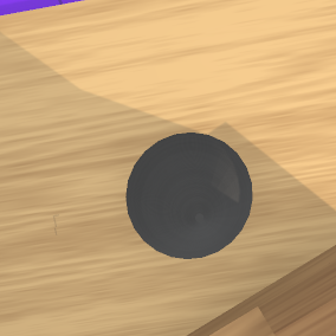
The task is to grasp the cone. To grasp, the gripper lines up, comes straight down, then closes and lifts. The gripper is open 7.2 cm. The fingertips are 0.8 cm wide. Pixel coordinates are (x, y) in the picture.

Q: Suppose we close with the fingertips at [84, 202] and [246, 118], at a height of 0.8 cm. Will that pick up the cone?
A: No.
